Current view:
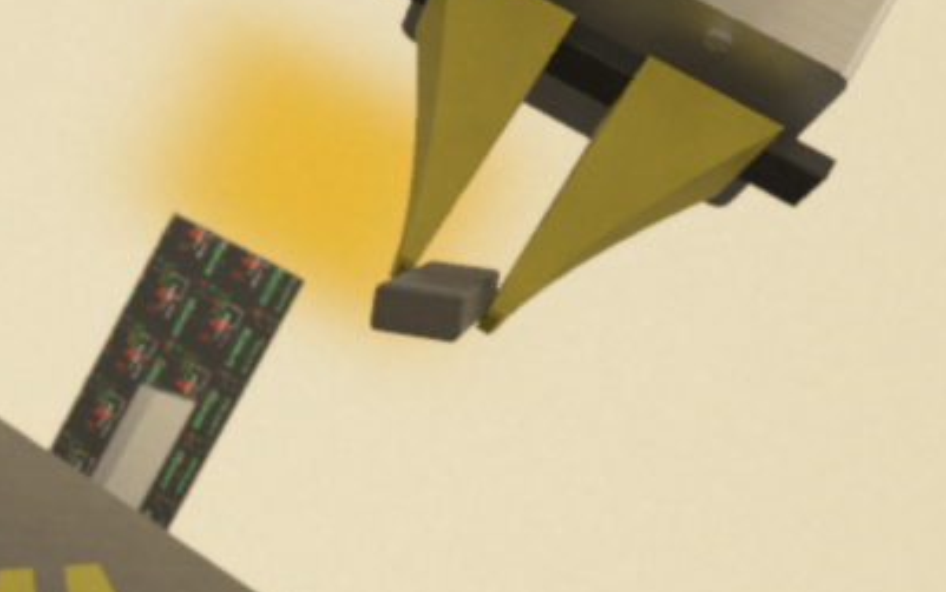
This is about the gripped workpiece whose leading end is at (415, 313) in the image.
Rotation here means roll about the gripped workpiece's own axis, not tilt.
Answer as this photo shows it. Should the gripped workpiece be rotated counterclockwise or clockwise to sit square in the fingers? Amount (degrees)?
23° clockwise
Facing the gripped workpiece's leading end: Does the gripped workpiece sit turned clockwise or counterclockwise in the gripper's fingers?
Counterclockwise
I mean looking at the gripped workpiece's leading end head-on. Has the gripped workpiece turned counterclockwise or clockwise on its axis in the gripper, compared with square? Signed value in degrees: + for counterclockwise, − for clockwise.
+23
